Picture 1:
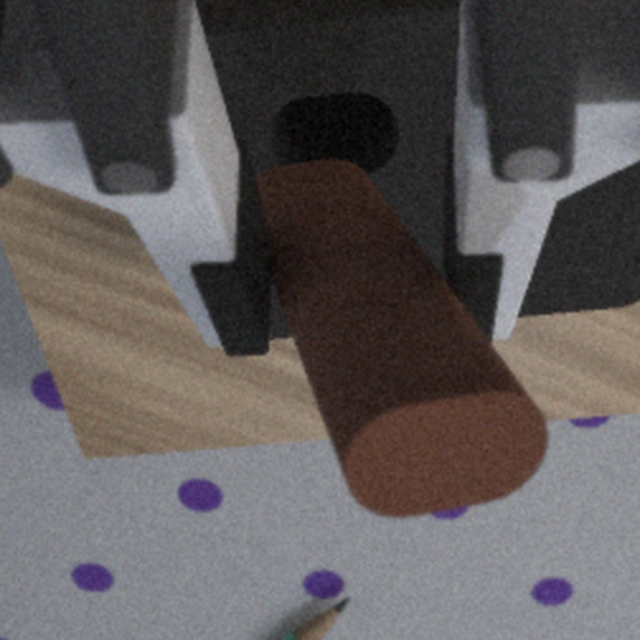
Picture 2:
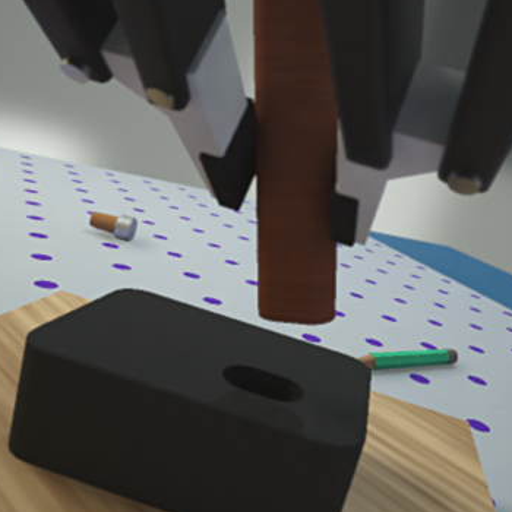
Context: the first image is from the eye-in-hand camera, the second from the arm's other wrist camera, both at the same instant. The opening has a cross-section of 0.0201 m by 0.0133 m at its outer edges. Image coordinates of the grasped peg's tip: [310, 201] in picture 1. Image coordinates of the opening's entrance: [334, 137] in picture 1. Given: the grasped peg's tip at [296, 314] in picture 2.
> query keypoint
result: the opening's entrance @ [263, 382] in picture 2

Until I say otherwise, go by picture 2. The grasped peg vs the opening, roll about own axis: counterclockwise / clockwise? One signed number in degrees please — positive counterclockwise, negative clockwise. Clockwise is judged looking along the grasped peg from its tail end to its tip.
-4
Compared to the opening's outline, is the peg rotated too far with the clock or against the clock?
with
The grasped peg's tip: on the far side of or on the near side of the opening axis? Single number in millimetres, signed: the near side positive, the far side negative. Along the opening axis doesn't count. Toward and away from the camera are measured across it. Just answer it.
-1.7
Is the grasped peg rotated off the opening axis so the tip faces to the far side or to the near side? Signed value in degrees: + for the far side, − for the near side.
4
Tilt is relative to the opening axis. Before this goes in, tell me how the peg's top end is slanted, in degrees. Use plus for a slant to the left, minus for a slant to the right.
+15°
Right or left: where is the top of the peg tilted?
left
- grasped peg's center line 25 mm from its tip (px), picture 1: [345, 267]
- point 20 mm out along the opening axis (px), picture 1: [327, 193]
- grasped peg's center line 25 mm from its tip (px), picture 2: [297, 207]
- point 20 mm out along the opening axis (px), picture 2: [285, 304]
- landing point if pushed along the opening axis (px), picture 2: [276, 383]
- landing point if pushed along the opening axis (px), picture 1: [317, 151]
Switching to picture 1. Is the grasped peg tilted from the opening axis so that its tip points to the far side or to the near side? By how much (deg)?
9° to the far side
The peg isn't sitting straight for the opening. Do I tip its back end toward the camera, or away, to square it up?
Away
